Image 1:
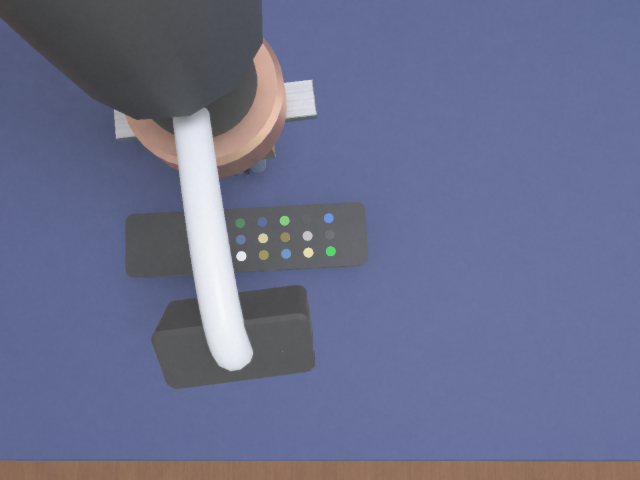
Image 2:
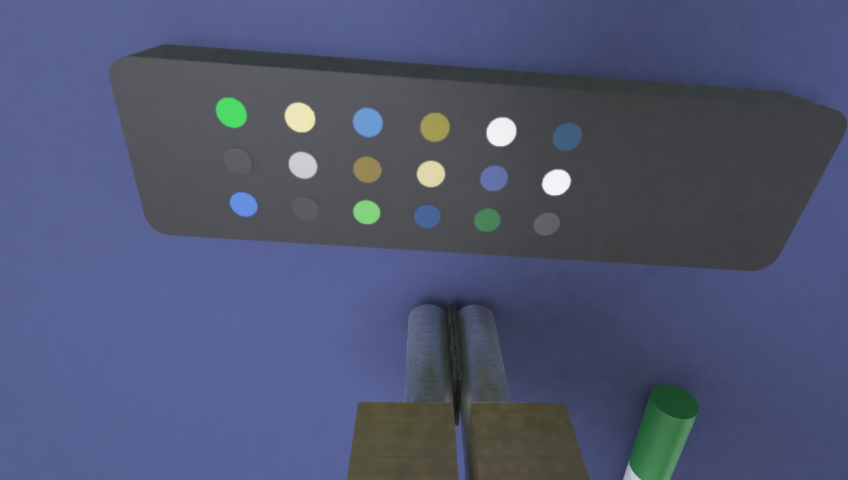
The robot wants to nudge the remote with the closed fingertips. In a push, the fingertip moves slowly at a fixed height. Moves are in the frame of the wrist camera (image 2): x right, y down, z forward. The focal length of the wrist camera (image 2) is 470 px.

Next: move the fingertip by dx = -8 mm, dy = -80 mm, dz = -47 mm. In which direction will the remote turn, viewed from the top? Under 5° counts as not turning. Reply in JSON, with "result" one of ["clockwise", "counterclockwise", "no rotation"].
{"result": "clockwise"}

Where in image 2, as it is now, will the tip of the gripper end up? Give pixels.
(427, 35)

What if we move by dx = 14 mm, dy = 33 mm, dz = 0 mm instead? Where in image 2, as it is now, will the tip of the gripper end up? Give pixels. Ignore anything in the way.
(489, 420)

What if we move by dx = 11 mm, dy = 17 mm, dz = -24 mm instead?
(491, 397)
